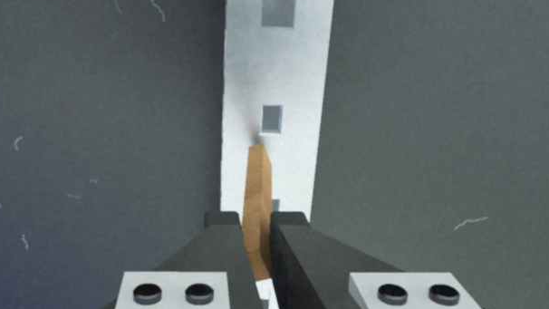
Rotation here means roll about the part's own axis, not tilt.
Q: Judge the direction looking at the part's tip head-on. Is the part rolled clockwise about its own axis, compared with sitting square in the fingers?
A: yes

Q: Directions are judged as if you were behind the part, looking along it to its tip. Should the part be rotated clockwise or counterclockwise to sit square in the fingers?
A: clockwise
